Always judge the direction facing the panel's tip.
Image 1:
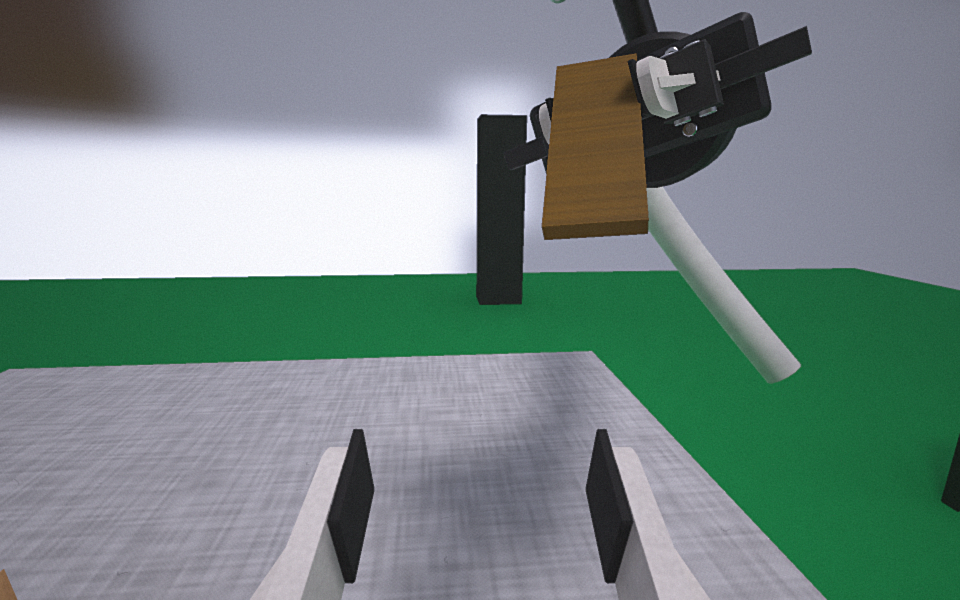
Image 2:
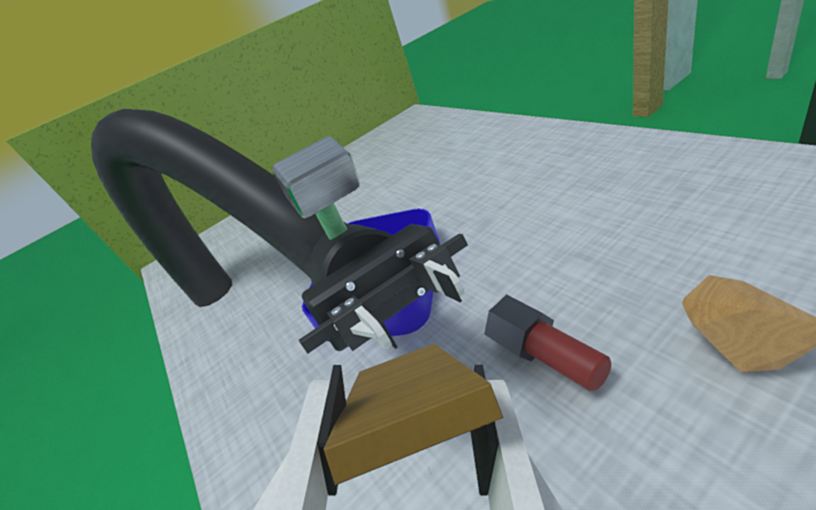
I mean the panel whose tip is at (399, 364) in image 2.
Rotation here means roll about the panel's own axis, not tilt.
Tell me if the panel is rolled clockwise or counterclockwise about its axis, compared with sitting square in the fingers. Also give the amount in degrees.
Clockwise, 20 deg
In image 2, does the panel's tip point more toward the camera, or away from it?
Away
